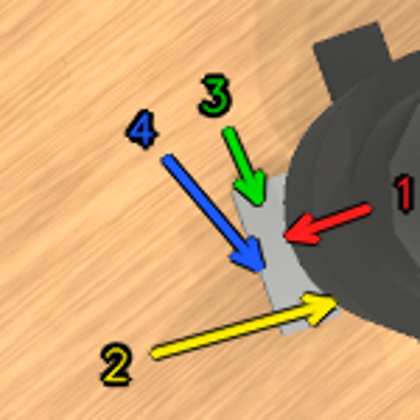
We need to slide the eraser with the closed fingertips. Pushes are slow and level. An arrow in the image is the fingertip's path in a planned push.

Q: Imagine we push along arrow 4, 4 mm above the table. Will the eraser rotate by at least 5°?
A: No.
